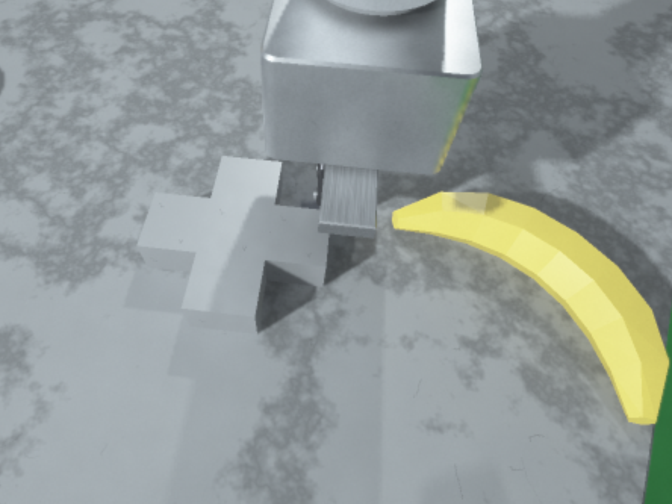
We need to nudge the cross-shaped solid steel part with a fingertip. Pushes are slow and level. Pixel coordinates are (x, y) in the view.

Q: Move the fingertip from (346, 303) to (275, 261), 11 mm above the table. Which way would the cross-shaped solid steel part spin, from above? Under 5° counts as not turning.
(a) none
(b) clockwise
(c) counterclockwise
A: c
